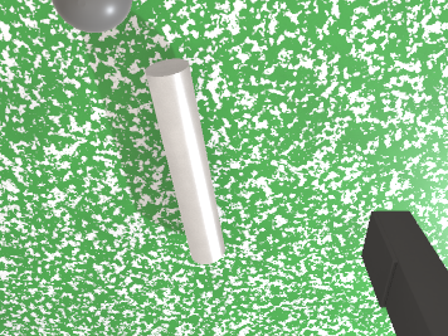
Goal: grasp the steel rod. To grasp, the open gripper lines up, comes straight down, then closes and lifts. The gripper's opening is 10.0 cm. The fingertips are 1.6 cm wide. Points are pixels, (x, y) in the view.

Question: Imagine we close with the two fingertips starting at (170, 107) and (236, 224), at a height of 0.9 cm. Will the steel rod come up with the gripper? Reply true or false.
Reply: false
